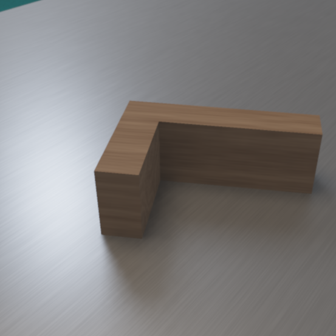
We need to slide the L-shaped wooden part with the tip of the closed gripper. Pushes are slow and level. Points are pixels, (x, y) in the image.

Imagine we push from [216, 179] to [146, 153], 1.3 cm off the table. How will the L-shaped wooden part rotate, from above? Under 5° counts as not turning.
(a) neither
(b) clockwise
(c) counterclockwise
b
